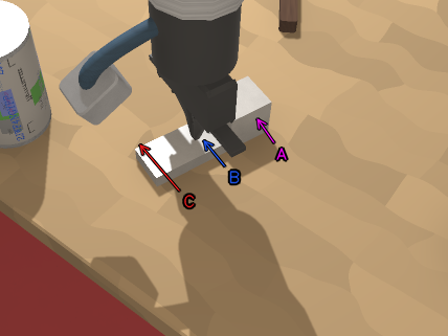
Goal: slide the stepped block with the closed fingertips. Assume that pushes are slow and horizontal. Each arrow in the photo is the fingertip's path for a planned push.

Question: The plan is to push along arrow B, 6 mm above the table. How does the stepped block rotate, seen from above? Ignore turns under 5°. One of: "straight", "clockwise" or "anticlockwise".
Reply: clockwise
